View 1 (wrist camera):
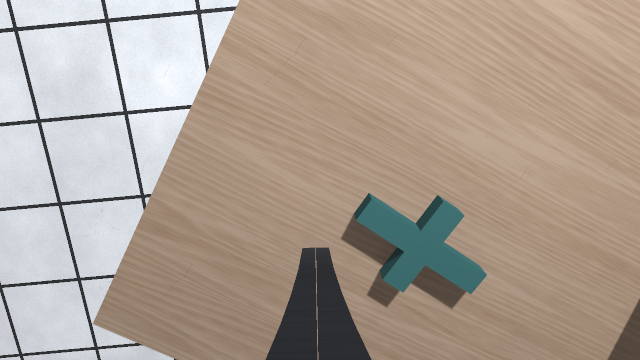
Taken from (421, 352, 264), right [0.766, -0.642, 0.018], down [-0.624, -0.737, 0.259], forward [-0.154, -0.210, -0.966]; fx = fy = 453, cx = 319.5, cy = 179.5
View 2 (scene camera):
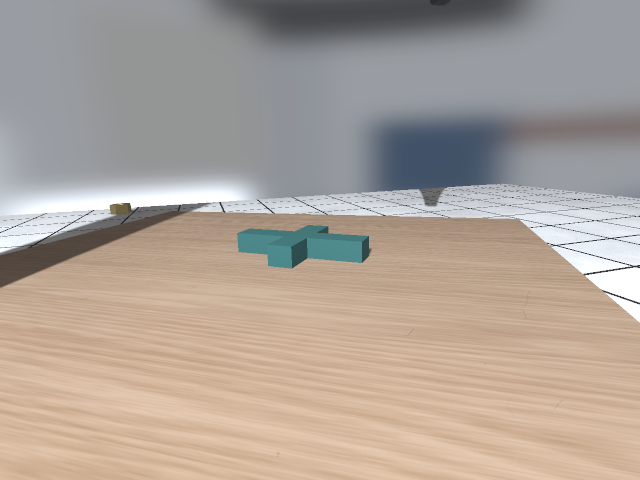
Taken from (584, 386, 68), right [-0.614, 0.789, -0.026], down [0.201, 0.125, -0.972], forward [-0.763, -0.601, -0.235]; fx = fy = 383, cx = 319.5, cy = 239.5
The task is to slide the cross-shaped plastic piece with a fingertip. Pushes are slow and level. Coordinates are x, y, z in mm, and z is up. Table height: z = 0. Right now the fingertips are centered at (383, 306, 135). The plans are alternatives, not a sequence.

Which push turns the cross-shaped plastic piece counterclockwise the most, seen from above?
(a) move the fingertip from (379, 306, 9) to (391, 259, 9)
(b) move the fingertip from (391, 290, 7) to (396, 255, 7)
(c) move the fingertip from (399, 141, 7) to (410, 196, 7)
(c)
